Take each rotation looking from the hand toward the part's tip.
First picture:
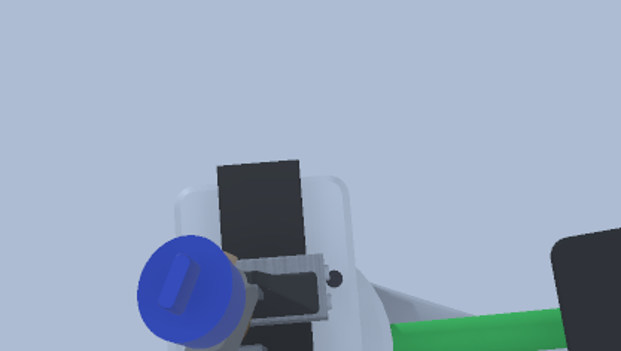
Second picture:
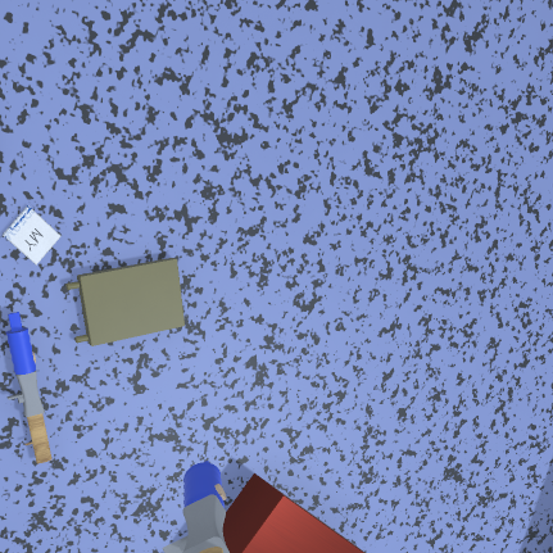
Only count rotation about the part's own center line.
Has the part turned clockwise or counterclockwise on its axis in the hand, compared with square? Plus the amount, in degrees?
counterclockwise, 25°
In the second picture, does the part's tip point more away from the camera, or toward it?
away
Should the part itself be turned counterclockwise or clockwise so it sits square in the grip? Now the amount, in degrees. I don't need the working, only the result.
clockwise, 25°
